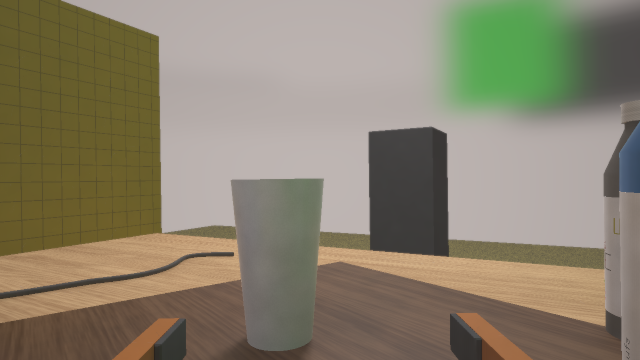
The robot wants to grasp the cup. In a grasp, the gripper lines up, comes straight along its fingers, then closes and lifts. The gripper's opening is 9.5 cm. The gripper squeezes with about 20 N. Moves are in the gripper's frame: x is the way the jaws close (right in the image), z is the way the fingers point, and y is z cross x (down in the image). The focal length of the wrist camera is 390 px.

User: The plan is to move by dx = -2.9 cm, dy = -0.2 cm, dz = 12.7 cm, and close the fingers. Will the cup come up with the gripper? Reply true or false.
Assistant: true

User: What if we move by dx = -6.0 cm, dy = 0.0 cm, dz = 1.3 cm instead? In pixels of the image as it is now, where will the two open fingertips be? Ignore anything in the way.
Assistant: [42, 325] and [285, 321]

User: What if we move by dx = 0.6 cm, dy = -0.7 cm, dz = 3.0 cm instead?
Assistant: [223, 292] and [440, 289]

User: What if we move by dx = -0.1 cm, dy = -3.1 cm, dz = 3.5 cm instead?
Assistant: [209, 236] and [420, 233]

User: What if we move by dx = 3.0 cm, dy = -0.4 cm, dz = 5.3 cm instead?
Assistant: [281, 284] and [472, 280]
